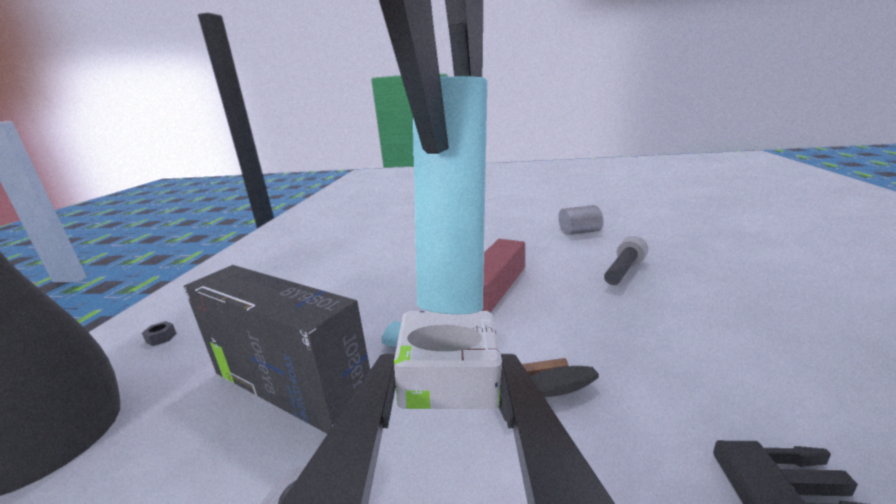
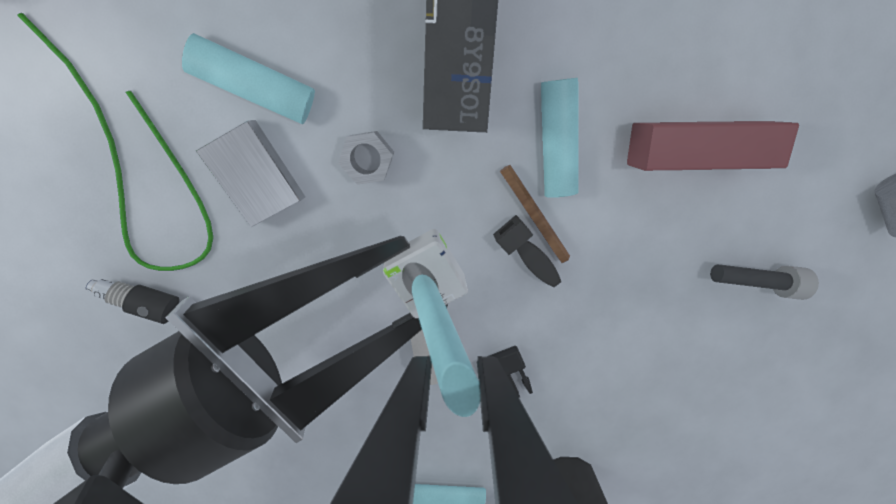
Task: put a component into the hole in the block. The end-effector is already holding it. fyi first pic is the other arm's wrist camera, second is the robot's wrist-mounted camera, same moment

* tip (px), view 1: [449, 307]
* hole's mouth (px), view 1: [444, 337]
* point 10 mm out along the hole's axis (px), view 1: [444, 314]
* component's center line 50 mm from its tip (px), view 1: [449, 168]
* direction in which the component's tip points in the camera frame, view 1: [0.00, 0.97, 0.25]
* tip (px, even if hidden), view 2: [426, 294]
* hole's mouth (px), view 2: [420, 283]
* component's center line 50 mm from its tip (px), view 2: [445, 347]
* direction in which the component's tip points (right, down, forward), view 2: [-0.21, -0.33, 0.92]
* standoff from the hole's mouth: 12 mm
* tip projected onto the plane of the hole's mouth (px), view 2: [425, 284]
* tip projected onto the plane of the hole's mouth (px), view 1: [449, 334]
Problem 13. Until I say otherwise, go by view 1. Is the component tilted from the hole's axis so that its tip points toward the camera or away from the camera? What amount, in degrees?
toward, 8.8°
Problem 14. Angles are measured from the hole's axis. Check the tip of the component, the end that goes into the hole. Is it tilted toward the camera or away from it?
Toward the camera
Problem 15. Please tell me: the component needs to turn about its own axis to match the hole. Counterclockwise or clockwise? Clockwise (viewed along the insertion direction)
counterclockwise
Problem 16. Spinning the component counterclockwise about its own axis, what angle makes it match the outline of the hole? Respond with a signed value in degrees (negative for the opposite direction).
13.3
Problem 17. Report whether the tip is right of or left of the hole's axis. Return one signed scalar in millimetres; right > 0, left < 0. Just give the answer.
2
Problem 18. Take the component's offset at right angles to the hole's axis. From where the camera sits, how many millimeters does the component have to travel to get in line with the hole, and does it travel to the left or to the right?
2 mm, to the left
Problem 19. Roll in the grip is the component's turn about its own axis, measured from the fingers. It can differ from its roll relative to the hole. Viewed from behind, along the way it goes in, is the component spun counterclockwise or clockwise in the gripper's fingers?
counterclockwise
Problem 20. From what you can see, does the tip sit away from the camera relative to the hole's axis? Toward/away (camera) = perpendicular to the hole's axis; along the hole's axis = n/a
yes
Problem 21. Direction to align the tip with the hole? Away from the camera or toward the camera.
toward
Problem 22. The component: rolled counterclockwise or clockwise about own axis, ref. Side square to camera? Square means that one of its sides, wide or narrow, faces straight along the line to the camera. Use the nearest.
clockwise
